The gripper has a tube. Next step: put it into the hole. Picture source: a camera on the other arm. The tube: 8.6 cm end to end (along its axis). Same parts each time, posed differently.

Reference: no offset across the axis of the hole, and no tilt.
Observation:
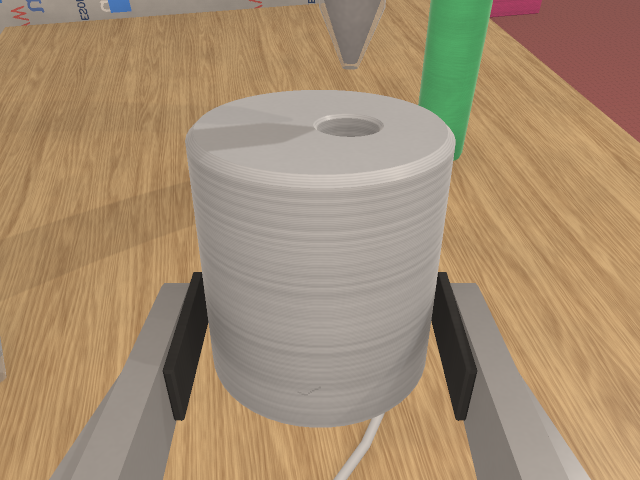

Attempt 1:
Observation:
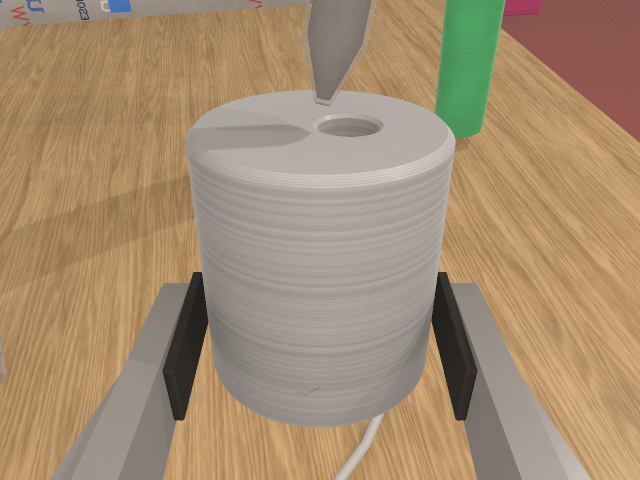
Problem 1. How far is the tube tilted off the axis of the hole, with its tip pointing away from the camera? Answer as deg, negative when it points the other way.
-9

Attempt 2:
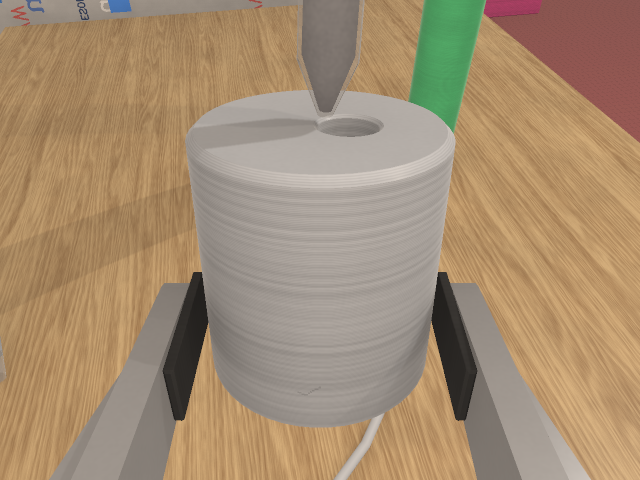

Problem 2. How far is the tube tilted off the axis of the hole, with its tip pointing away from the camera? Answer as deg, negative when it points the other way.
2
